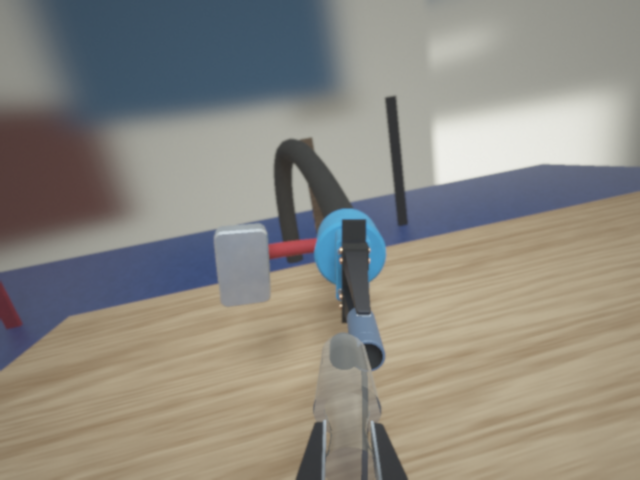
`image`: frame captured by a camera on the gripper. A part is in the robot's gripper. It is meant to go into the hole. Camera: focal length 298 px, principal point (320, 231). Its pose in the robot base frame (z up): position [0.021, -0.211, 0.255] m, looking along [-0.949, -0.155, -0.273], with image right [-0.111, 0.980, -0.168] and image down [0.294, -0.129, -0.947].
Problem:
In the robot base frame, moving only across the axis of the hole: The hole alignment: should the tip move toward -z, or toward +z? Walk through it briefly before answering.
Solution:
Move to the right ≈ 10.2 mm, along [-0.09, 1.00, -0.03]
Move away from the viewer ≈ 8.1 mm, along [0.09, -0.02, -1.00]
z: 10.2 × -0.03 + 8.1 × -1.0 = -8.4 mm
So: -z
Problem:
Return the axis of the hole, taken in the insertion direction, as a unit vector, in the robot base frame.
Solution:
[-0.99, -0.09, -0.09]
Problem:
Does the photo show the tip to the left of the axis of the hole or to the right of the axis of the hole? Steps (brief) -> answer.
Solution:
Tip at (343, 343), hole at (368, 356)
Gap along the axis ≈ 0.6 mm
Pushed straight in, it lands at (343, 342)
Its miss has a component of 22.8 px to the left
Scale that way ≈ 2.23 px/mm
Offset = 22.8 / 2.23 = 10.2 mm
So: Left
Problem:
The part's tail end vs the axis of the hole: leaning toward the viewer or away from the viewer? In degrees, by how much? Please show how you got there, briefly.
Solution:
If it were straight, the part would be seen about 32° from end-on
It's seen about 37° from end-on
Its tail end leans 37 - 32 = 5° away from the viewer, so its tip points toward the viewer
So: Away, 5 deg
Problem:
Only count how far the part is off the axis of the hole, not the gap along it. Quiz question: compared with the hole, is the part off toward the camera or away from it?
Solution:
Toward it
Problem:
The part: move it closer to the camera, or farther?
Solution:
Farther
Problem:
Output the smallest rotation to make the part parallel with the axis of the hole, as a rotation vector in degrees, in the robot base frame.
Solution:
[0, -5, 1]
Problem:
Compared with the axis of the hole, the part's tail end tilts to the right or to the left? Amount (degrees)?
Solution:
Left, 1 deg
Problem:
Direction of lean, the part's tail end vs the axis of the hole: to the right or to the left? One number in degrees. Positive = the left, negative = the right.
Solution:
1
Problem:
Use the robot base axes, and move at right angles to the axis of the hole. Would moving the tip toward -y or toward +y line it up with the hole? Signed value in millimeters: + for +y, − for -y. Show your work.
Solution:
Move to the right ≈ 10.2 mm, along [-0.09, 1.00, -0.03]
Move away from the viewer ≈ 8.1 mm, along [0.09, -0.02, -1.00]
y: 10.2 × 1.0 + 8.1 × -0.02 = 10.0 mm
So: 10.0
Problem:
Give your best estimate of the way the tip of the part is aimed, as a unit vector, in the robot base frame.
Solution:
[-1.00, -0.08, -0.01]
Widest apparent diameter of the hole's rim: 30 px
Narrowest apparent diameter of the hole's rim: 26 px
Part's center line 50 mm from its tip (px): (349, 455)
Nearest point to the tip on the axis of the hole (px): (368, 357)
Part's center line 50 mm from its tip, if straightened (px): (349, 443)
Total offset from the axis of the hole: 13.0 mm
